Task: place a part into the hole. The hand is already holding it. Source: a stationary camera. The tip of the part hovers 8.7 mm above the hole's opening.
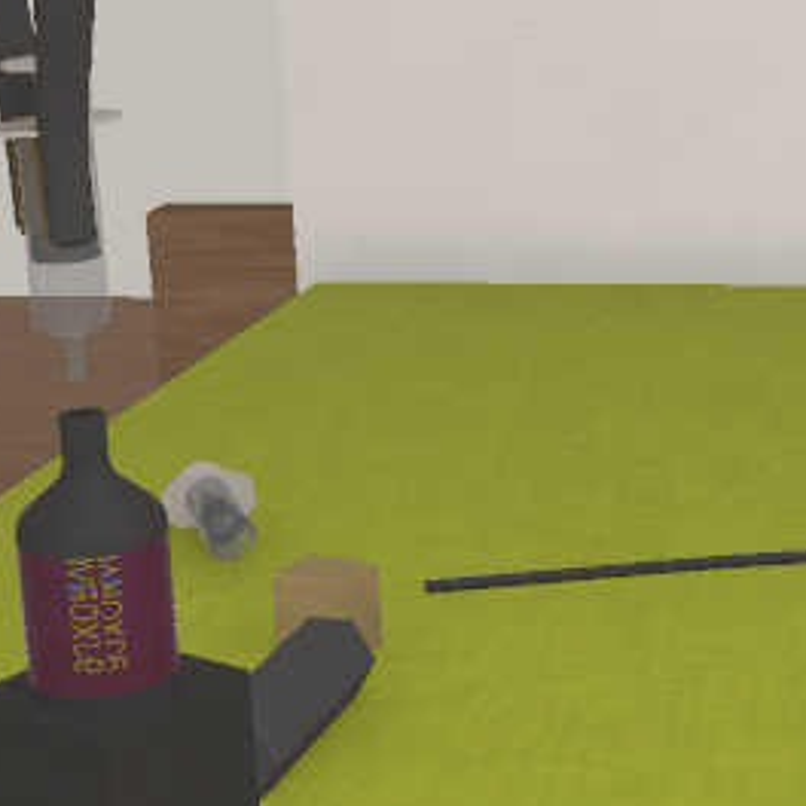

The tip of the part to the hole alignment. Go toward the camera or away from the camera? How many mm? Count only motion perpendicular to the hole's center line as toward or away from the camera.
Can't tell exactly from this view: somewhere between 2.0 mm toward and 11.0 mm away. I'd look again from closer, or from another side.
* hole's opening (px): [81, 414]
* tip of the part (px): [77, 380]
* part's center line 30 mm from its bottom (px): [66, 264]
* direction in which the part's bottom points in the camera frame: [0.06, 0.98, 0.21]
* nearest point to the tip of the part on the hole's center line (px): [78, 380]
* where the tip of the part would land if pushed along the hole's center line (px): [80, 414]
